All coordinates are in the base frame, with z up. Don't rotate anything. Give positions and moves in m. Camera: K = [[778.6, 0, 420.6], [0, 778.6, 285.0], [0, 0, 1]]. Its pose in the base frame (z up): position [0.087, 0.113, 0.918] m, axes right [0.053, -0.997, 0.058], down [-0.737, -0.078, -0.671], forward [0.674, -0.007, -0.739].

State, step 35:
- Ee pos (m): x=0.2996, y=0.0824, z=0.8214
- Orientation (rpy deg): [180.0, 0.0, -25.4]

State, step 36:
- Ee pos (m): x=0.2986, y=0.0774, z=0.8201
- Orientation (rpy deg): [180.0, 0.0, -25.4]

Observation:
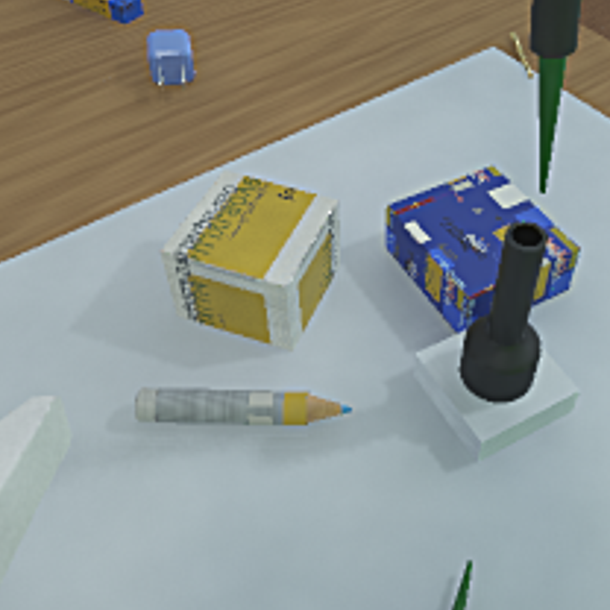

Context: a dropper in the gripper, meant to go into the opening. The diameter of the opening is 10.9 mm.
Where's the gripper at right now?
x=0.2986, y=0.0774, z=0.8201
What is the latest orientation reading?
[180.0, 0.0, -25.4]
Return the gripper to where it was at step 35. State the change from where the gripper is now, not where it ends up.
x=0.0010, y=0.0050, z=0.0013
